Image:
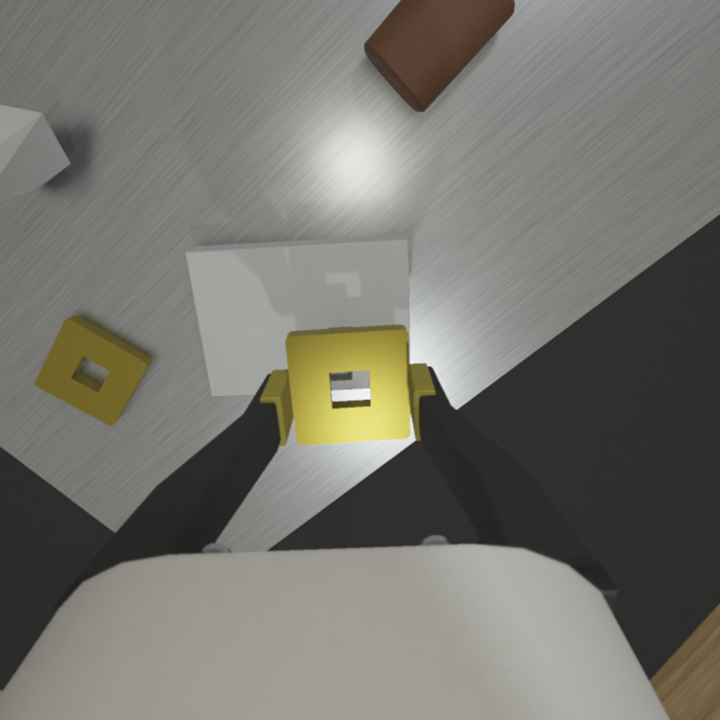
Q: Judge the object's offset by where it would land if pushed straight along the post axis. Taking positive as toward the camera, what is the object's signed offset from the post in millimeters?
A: -1 mm
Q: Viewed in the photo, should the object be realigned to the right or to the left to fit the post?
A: Left
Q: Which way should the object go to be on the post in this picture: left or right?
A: left
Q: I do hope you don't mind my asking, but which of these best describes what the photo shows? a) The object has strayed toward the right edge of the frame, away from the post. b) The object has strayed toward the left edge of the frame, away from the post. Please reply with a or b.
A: a
